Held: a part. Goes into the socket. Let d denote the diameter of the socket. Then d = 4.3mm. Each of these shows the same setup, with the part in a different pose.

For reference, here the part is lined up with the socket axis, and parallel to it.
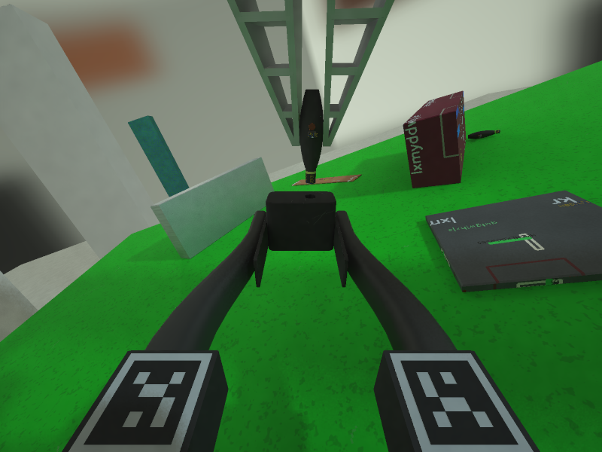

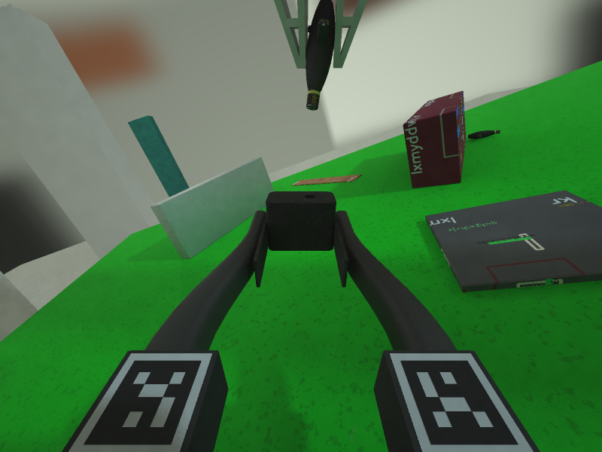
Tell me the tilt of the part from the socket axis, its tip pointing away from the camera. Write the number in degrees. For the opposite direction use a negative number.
-21
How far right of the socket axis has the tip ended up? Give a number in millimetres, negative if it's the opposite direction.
0
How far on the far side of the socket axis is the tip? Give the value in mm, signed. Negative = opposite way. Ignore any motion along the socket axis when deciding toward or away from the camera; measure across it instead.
-6
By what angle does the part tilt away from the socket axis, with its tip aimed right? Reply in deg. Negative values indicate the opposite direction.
-7
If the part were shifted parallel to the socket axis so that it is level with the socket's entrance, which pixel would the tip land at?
(310, 201)
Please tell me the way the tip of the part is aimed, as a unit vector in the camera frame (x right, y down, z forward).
[-0.14, 0.99, 0.08]

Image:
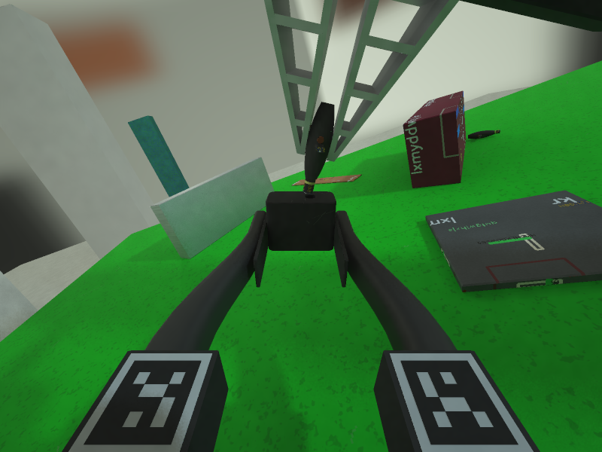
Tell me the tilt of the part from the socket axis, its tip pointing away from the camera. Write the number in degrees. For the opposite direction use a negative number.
1
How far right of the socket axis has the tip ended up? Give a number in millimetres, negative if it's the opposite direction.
-1
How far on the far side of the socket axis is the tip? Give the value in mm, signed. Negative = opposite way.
-1
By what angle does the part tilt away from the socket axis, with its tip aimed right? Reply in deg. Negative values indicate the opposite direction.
-12
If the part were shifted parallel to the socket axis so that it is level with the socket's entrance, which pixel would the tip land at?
(307, 197)
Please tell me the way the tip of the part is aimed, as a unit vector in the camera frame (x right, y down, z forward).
[-0.20, 0.88, 0.44]

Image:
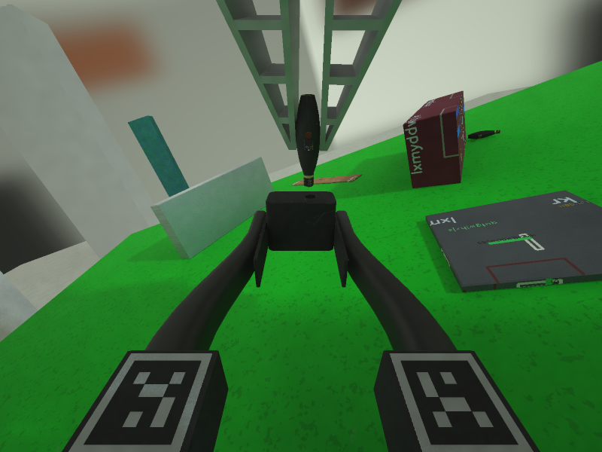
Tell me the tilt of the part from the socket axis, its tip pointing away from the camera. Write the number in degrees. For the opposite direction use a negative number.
11
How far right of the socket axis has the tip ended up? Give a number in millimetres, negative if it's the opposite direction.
-1
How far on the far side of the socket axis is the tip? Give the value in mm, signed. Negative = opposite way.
1
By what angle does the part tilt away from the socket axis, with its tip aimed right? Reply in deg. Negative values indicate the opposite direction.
1
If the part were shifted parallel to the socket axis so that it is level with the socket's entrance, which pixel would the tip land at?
(308, 195)
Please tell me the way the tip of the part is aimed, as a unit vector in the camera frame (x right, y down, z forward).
[0.03, 0.81, 0.58]

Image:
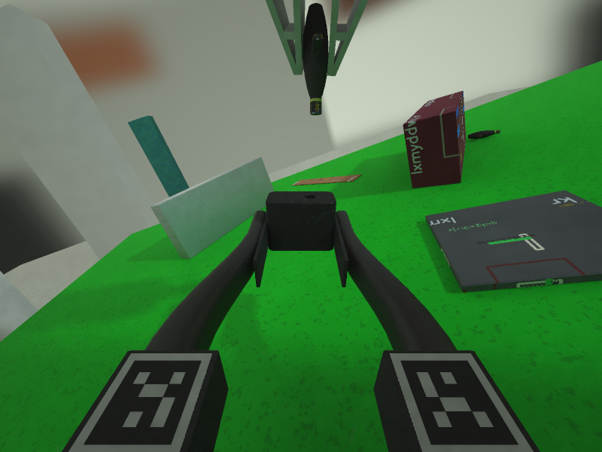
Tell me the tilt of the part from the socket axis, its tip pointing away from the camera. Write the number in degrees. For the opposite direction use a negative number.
-13
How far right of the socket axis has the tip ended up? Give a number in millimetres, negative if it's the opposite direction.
1
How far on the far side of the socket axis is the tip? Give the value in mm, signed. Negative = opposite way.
0
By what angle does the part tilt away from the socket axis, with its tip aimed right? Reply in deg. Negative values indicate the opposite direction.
1
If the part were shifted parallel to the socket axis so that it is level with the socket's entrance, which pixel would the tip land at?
(313, 196)
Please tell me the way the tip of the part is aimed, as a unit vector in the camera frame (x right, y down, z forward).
[0.02, 0.98, 0.22]

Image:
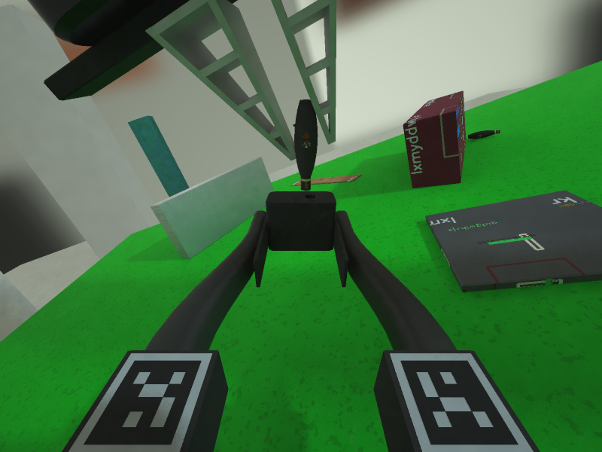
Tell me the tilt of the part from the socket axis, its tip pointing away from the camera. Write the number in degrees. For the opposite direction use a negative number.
0
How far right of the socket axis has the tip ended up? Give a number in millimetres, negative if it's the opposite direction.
-2
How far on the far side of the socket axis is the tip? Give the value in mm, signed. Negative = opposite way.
1
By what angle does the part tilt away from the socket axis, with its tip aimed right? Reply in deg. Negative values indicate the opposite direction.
0
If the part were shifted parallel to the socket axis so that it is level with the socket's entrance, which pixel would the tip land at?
(305, 195)
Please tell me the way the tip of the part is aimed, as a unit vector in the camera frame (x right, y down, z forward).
[0.00, 0.90, 0.43]

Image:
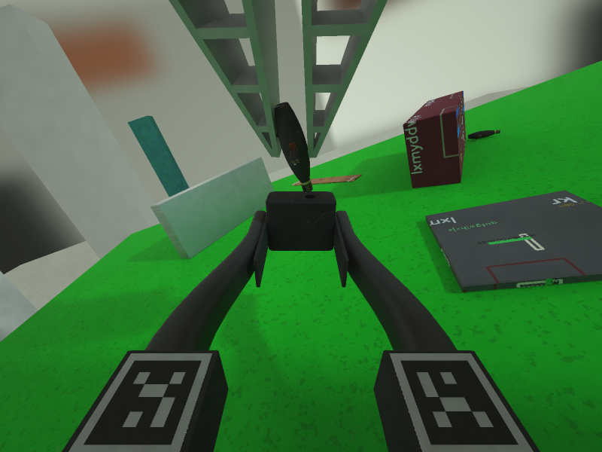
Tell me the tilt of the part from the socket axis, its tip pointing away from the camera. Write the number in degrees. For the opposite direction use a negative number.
19
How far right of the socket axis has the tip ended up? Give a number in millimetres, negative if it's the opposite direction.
-1
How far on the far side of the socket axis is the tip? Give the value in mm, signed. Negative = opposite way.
-2
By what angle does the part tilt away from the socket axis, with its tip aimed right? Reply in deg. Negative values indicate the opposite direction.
15
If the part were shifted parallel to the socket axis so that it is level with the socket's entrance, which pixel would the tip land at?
(307, 198)
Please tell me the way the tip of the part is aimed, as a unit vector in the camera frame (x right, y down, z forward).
[0.27, 0.70, 0.66]

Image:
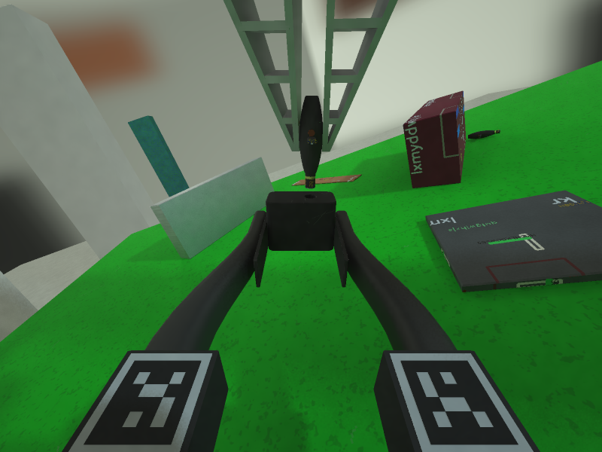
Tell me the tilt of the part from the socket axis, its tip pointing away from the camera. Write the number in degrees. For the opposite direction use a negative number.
0
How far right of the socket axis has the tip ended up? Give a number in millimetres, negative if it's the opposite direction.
0
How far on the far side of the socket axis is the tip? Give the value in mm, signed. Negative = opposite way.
0
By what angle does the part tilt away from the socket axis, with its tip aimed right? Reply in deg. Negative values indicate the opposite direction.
0
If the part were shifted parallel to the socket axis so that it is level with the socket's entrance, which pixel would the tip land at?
(309, 196)
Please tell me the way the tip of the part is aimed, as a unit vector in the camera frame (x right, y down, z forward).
[0.00, 0.90, 0.43]
